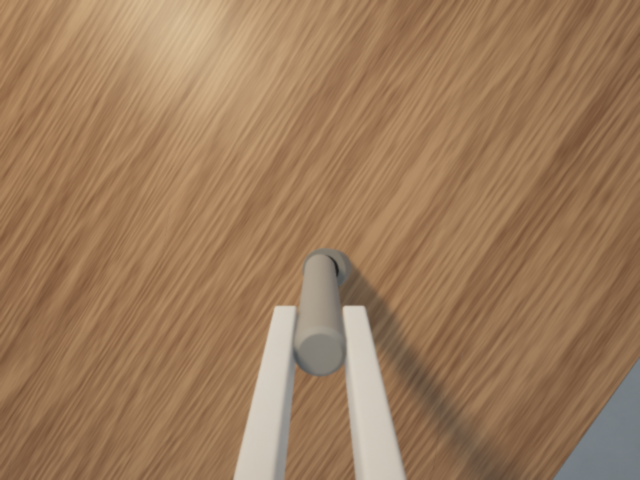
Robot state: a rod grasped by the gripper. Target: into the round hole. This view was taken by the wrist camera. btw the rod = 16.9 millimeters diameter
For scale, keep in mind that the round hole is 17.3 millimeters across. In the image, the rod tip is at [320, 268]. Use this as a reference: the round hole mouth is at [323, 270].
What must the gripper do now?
Swing the rod's back end 8 deg left and 13 deg up in the image, pivoting on its tip. Move the rod 1.7 mm right and 1.2 mm down in the image. Then guide it straight in.

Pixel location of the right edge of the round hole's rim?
[338, 270]

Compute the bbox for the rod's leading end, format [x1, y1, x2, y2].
[308, 256, 331, 279]

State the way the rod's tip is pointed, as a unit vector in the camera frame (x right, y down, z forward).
[0.00, -0.18, 0.98]

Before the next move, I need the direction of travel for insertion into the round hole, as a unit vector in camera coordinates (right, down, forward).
[0.15, 0.04, 0.99]

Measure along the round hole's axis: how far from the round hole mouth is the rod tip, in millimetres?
Unclear when looking along the axis: roughly 0 to 15 mm. A look from the side would settle it.

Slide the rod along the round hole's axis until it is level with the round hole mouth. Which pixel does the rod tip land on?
[320, 268]

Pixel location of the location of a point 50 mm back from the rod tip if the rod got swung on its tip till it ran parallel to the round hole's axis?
[303, 271]

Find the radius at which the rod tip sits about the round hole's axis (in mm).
2.1 mm
